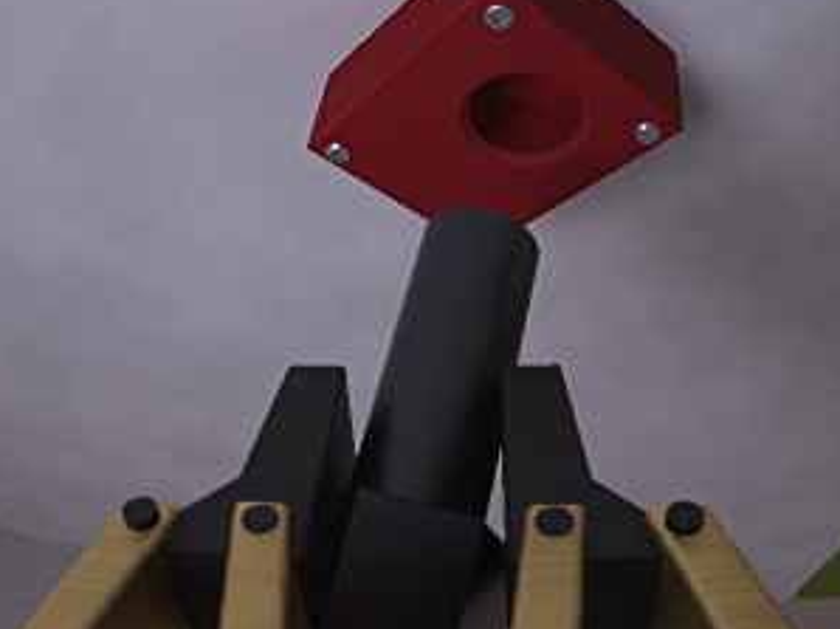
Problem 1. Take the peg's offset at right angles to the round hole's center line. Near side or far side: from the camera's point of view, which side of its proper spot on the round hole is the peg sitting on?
Near side
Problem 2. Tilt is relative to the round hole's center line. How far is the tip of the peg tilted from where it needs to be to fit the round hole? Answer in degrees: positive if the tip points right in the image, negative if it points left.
+6°
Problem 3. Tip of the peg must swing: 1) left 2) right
1
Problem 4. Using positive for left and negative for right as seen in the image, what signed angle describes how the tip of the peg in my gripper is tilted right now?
-6°
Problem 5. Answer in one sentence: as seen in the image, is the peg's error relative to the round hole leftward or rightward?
Its error is leftward.
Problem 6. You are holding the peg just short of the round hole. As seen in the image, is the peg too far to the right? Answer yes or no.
No
